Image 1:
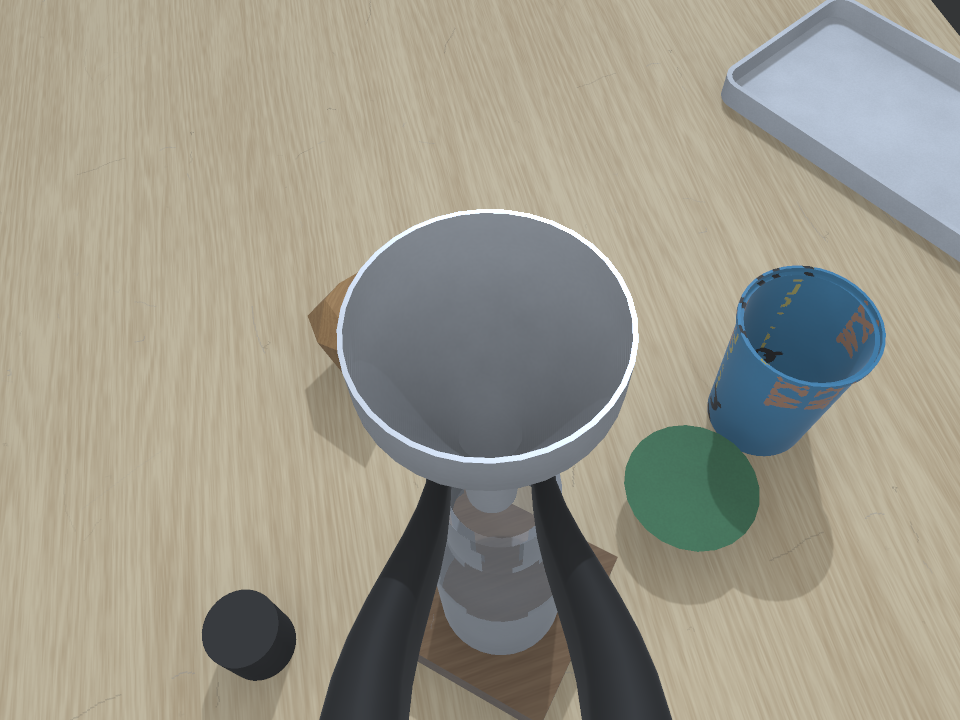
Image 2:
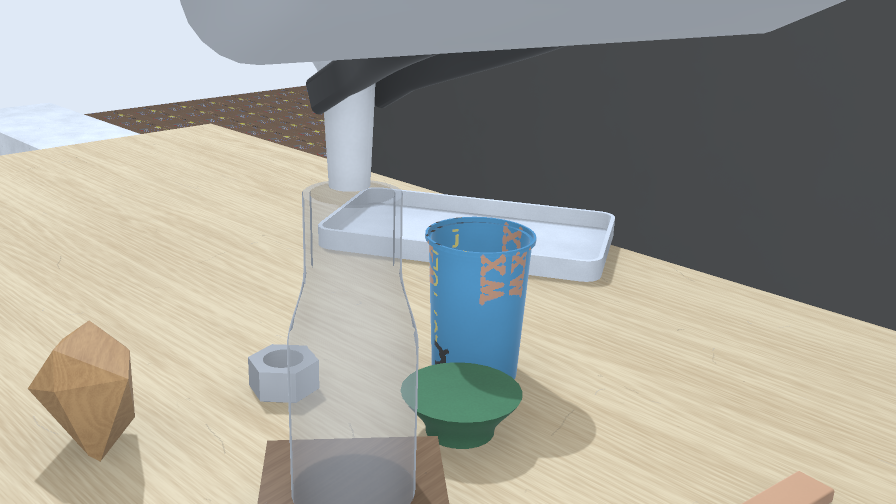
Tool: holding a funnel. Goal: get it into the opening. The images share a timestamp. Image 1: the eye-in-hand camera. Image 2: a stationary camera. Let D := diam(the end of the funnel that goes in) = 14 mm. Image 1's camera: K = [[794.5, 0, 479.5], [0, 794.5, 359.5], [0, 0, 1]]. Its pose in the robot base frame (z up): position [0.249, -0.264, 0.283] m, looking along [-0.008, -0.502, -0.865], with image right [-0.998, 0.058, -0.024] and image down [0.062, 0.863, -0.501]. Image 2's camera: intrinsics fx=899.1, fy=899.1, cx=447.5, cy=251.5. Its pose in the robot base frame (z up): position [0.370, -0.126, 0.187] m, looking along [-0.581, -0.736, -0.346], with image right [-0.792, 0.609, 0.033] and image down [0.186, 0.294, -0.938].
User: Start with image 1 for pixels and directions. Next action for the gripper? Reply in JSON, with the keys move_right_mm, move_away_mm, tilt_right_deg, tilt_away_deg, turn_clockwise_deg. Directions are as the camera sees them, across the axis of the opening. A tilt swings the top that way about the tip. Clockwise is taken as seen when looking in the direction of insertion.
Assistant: {"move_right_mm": 1.8, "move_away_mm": 1.5, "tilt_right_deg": 0, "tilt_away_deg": 0, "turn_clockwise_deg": 0}
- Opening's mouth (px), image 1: (499, 486)
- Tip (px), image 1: (491, 488)
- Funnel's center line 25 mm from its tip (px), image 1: (490, 440)
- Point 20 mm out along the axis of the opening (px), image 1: (499, 450)
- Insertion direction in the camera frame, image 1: [0.02, 0.50, 0.86]
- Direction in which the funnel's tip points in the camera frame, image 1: [0.02, 0.51, 0.86]
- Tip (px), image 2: (349, 185)
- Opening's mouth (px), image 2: (352, 192)
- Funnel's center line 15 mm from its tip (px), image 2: (349, 131)
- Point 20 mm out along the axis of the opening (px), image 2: (352, 120)
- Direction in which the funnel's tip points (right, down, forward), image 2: [-0.03, 0.94, 0.34]
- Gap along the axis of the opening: 2.6 mm
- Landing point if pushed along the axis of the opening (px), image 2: (349, 195)
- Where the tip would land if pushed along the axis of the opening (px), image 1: (491, 492)
